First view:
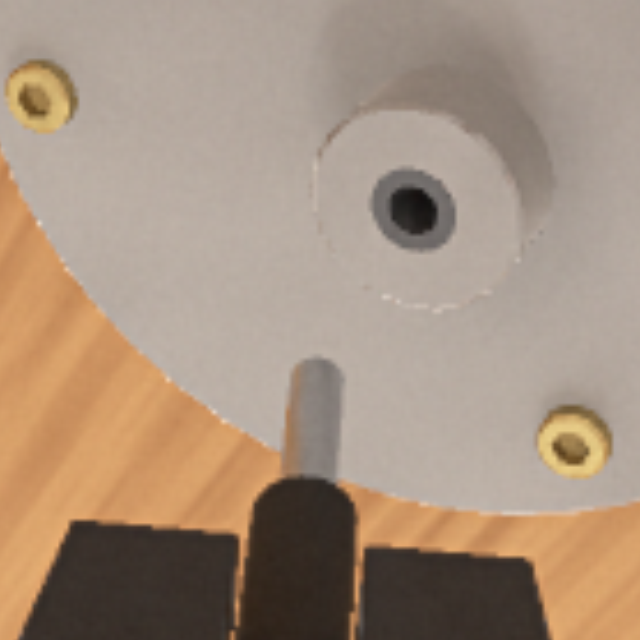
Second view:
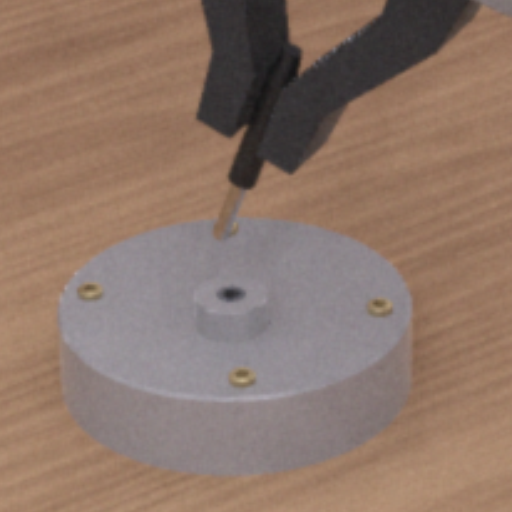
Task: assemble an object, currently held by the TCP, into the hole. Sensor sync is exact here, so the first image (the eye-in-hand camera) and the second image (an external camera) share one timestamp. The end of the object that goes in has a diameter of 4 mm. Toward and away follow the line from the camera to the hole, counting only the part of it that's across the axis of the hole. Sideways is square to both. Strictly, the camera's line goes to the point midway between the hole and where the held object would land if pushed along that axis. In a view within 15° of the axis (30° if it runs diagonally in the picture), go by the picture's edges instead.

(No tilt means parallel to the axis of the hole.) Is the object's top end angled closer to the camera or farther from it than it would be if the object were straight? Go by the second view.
It's angled closer to the camera.
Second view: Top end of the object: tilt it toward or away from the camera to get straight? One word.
away
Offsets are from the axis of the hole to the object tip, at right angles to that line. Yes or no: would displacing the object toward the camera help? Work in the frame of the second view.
No
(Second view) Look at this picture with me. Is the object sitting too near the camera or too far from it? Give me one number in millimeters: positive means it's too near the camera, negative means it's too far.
+4.7 mm
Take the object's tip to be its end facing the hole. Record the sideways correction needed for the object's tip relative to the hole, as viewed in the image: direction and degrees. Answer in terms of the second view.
Right, 19°
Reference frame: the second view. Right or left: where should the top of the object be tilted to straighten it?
left
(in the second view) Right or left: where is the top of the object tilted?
right
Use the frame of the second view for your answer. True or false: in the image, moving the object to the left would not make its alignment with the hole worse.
False
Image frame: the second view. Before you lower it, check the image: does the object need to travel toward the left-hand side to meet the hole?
No
